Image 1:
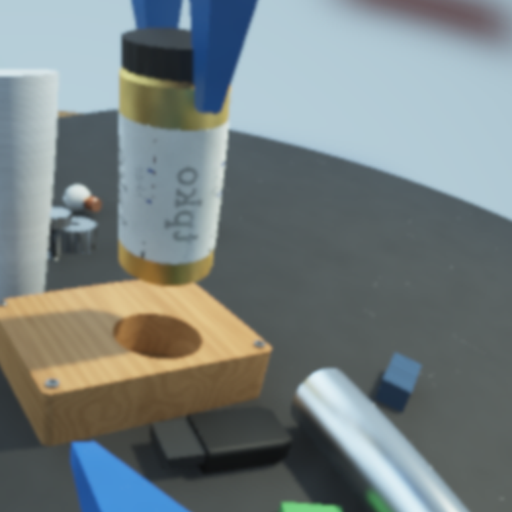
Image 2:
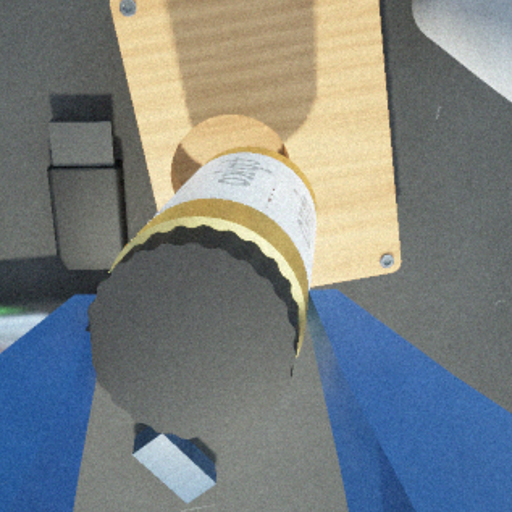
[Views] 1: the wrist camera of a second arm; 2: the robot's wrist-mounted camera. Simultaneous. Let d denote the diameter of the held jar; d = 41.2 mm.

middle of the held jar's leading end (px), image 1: [165, 262]
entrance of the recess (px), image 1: [157, 334]
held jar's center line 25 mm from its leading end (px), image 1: [168, 213]
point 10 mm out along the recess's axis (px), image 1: [160, 315]
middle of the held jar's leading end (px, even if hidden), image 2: [250, 211]
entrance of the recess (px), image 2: [231, 174]
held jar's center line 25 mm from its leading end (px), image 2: [240, 233]
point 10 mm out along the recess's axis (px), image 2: [232, 183]
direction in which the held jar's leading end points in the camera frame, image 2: [0.12, -0.32, 0.94]
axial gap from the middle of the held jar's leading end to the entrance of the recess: 34.7 mm
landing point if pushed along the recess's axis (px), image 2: [244, 178]
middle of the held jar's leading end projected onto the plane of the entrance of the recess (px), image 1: [157, 329]

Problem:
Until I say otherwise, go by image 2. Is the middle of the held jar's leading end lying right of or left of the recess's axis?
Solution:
right

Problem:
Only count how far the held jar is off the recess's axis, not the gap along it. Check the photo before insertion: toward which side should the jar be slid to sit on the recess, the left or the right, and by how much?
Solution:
The left, 4.4 mm

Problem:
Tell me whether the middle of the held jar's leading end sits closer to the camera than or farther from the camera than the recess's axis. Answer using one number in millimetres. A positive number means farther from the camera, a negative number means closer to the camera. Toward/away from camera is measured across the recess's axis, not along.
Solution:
+2.1

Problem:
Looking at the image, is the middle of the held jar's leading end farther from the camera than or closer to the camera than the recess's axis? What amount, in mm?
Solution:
2.1 mm farther

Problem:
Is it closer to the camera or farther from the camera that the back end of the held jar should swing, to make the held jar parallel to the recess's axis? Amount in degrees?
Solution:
7 degrees farther

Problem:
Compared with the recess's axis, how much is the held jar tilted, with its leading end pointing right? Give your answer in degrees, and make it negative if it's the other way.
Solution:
+9

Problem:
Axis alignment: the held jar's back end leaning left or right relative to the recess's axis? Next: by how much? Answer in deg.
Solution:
9 degrees left
